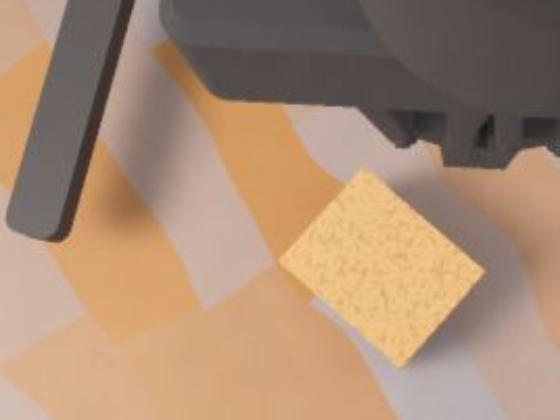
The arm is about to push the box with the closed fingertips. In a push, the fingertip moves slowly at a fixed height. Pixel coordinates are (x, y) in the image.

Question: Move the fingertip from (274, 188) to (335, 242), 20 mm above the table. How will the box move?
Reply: It slides along with almost no turn.
